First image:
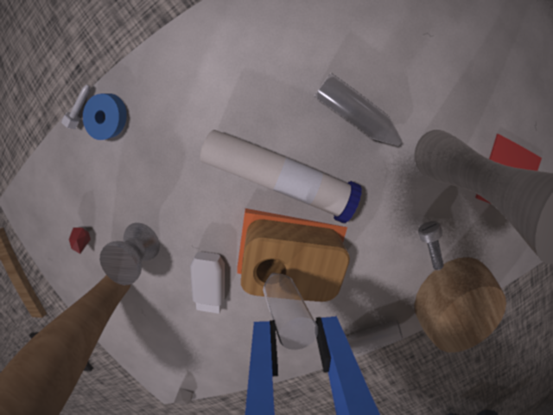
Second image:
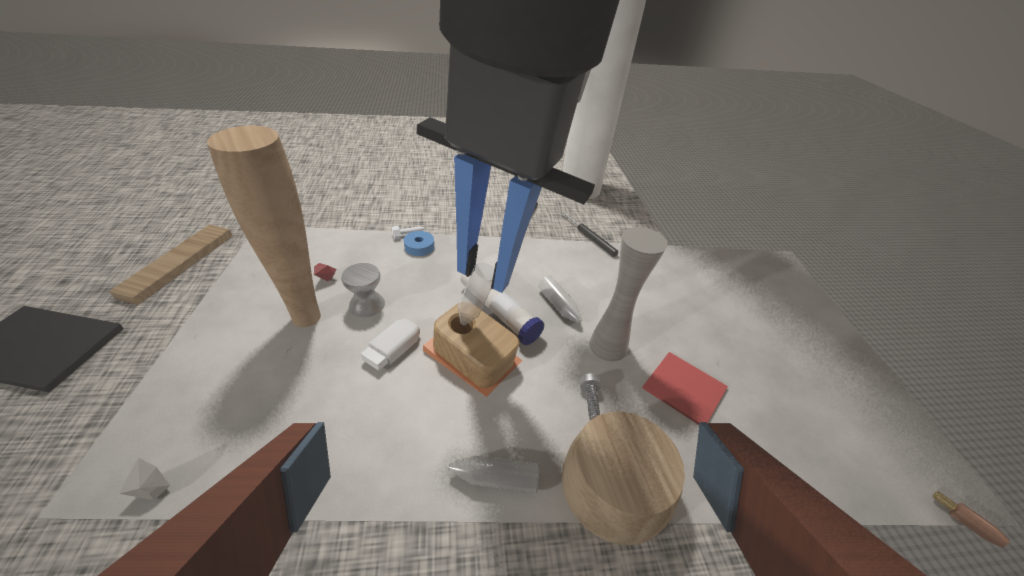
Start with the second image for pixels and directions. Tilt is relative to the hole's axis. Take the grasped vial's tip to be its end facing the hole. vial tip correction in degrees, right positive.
11
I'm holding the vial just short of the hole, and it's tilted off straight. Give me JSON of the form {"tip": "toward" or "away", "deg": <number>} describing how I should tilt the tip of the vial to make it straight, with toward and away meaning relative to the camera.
{"tip": "away", "deg": 3}
